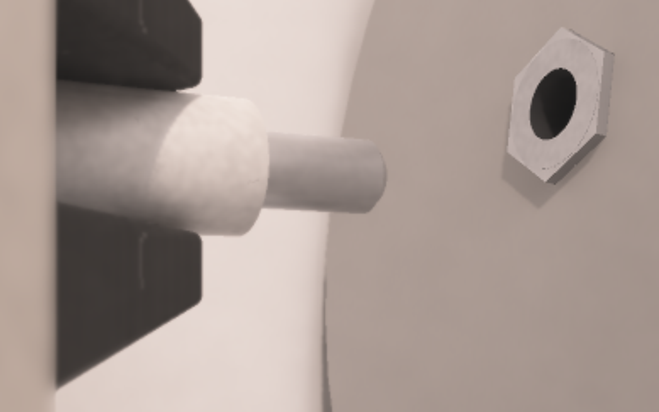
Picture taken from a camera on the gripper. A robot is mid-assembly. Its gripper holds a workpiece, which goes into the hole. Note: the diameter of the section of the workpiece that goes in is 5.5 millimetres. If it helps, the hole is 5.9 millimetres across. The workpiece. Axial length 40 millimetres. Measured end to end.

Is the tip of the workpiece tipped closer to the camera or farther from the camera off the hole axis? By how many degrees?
Farther, 2°
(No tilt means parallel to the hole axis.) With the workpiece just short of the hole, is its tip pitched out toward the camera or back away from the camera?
Back away from the camera
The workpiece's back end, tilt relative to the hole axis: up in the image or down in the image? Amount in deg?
Down, 7°
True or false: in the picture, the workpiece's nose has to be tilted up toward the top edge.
False
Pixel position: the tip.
[373, 177]
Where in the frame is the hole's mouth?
[553, 104]
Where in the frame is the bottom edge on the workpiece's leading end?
[370, 202]
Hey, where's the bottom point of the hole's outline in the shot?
[543, 139]
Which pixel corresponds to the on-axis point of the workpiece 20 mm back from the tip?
[114, 159]
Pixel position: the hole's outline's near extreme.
[575, 108]
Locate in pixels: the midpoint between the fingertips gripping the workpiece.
[112, 164]
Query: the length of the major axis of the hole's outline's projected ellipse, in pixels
74 px
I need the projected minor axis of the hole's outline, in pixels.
43 px
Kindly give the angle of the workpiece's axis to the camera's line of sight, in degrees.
59°
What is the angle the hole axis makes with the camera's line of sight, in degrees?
53°
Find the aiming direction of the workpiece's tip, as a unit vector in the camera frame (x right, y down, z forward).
[0.87, 0.00, 0.49]
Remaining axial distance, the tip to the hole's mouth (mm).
15.1 mm
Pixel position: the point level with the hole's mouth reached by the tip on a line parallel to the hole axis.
[532, 212]
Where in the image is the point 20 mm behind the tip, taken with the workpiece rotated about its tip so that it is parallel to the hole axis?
[116, 121]
